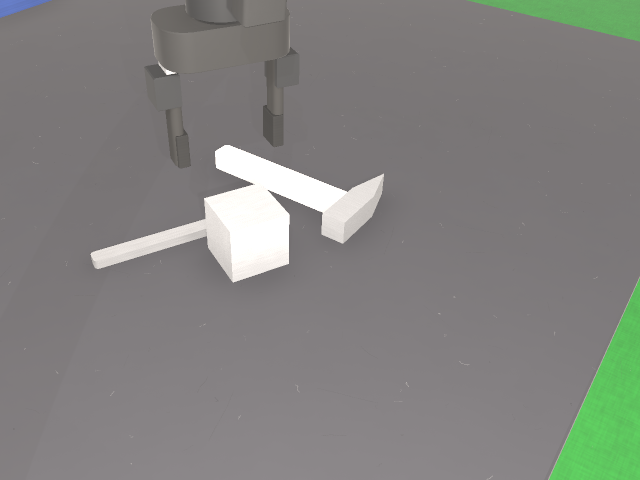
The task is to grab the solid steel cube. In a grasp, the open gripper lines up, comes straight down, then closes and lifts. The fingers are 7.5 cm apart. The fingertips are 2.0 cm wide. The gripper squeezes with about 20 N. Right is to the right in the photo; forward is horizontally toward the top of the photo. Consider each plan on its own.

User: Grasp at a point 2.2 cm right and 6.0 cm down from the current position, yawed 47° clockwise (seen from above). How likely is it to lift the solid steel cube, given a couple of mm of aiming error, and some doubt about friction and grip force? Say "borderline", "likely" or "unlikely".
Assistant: unlikely

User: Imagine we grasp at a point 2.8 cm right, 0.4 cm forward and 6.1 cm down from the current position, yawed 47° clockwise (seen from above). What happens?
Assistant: It slips out as the fingers close.

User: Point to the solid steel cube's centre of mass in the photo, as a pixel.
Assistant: (247, 231)

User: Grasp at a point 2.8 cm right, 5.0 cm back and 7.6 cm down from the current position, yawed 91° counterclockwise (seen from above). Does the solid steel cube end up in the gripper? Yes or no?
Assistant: No

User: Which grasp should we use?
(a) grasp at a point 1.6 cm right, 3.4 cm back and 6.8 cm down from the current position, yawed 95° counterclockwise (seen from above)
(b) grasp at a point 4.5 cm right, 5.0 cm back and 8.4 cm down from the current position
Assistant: (a)

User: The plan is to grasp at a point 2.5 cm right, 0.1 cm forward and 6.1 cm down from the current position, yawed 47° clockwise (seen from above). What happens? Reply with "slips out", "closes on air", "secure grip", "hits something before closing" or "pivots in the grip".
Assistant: slips out
